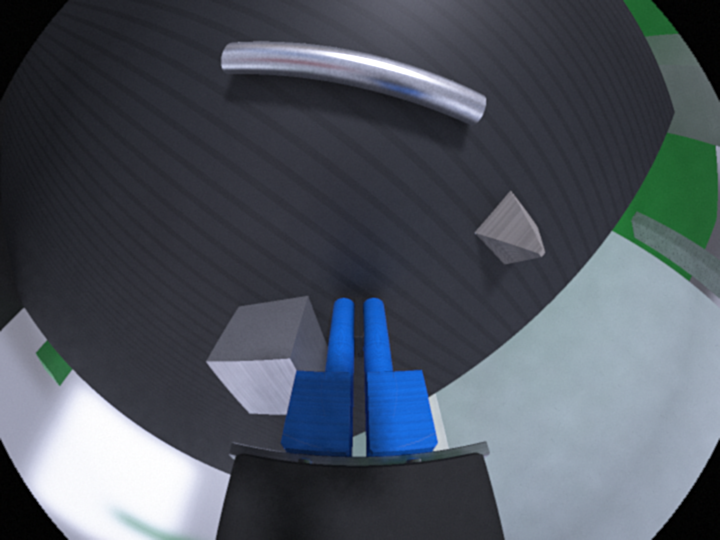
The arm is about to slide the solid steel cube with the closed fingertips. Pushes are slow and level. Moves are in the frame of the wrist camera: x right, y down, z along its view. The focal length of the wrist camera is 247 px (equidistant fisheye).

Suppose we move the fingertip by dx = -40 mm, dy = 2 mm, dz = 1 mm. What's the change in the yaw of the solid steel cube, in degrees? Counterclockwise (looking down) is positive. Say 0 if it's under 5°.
34
